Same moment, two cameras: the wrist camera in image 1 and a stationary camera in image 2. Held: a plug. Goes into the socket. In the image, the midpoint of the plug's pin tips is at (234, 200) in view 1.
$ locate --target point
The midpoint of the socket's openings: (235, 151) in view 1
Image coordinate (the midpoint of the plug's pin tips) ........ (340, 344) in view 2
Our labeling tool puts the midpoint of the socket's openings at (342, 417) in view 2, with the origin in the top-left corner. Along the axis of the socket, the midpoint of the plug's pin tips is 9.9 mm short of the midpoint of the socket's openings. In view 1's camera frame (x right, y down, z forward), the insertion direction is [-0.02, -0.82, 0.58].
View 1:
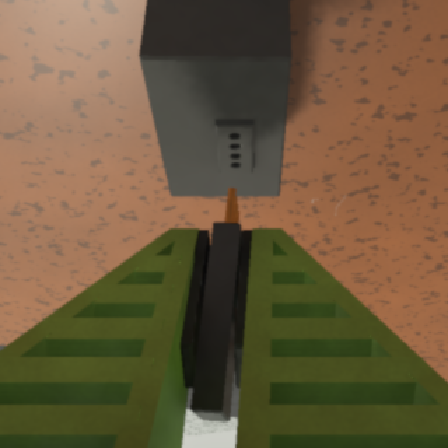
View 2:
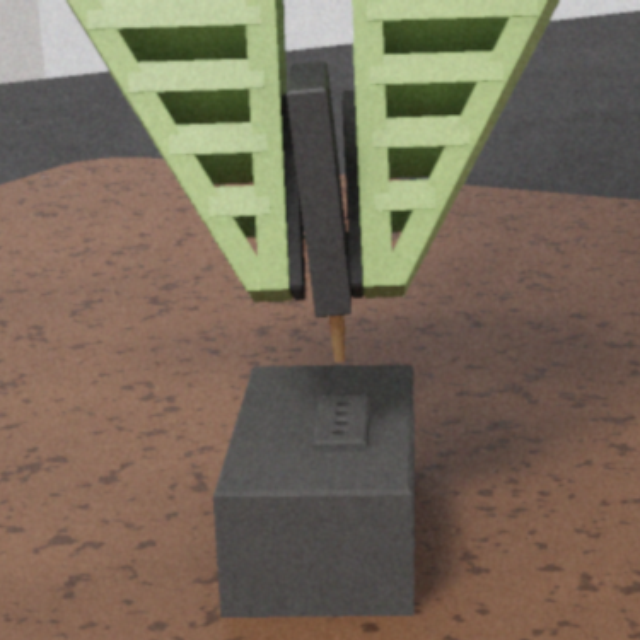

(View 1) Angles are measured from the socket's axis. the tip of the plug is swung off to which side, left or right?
right

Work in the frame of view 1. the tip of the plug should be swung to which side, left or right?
left
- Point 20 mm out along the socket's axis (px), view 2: (337, 267)
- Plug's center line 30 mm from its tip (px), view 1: (214, 385)
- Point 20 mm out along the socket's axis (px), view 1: (232, 255)

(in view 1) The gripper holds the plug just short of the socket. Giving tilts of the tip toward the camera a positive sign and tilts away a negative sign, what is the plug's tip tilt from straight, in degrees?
+4°
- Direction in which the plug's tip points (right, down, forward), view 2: [0.08, 0.89, 0.44]
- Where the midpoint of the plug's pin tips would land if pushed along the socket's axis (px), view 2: (342, 417)
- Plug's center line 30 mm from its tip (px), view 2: (312, 112)
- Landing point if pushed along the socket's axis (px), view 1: (235, 152)

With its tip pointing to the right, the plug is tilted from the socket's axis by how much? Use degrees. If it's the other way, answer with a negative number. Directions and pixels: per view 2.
5

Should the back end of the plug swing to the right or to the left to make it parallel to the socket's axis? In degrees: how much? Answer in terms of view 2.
Right, 5°

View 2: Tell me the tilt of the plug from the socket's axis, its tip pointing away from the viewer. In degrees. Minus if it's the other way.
4

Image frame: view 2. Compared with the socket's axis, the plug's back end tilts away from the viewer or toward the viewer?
Toward
